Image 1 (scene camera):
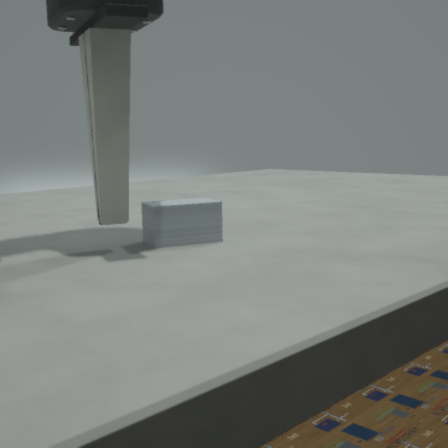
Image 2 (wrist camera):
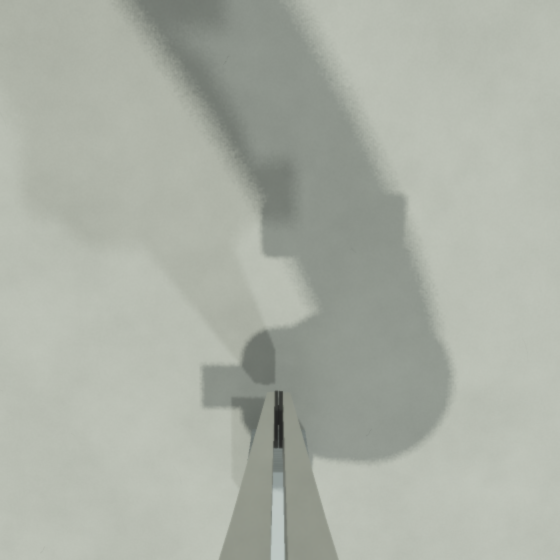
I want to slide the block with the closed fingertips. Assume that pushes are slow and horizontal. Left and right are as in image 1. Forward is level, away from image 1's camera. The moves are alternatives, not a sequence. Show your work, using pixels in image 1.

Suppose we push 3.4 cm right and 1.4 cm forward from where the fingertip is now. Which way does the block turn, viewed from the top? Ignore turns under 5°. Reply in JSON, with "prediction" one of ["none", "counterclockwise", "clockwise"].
Center of mass: [181, 221]
Path: [113, 223] to [169, 219]
The line of the push goes through the center of mass.
That leaves almost no lever to turn it.
Answer: {"prediction": "none"}

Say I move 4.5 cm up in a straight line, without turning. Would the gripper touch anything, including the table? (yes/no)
Path of the gripper's tip: [113, 223] to [109, 152]
Height above the table: 1.6 cm to 6.0 cm
Nothing is in the way.
Answer: no

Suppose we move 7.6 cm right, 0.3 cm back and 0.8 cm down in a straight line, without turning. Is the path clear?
Path of the gripper's tip: [113, 223] to [233, 234]
Height above the table: 1.6 cm to 0.8 cm
After 1.5 cm, a finger hits the block at [147, 204].
Answer: No.

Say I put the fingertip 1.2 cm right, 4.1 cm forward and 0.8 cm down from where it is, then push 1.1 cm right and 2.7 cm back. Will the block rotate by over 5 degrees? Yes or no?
Center of mass: [181, 221]
Path: [142, 225] to [153, 231]
Looking along the push, its line passes 1.8 cm right of the center of mass.
Pushing on the right turns it counterclockwise.
Answer: Yes

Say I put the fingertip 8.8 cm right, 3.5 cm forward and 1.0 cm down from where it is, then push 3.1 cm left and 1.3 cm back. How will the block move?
Center of mass: [181, 221]
Path: [250, 227] to [204, 231]
Looking along the push, its line passes 0.2 cm left of the center of mass.
That leaves almost no lever to turn it.
Answer: It slides along with almost no turn.

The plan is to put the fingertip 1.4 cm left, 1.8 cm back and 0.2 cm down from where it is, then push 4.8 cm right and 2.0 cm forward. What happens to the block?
Center of mass: [181, 221]
Path: [85, 231] to [168, 224]
Looking along the push, its line passes 1.1 cm right of the center of mass.
Pushing on the right turns it counterclockwise.
Answer: It slides, and turns counterclockwise by about 10° (seen from above).

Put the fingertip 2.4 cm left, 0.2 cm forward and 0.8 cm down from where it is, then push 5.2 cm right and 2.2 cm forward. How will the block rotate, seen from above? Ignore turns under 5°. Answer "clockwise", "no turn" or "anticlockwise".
Center of mass: [181, 221]
Path: [76, 235] to [161, 228]
Looking along the push, its line passes 1.0 cm left of the center of mass.
Pushing on the left turns it clockwise.
Answer: clockwise

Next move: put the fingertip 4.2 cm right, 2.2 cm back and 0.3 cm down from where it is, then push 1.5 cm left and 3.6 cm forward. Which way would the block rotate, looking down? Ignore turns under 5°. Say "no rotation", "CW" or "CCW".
Center of mass: [181, 221]
Path: [177, 232] to [158, 224]
Looking along the push, its line passes 1.5 cm left of the center of mass.
Pushing on the left turns it clockwise.
Answer: CW
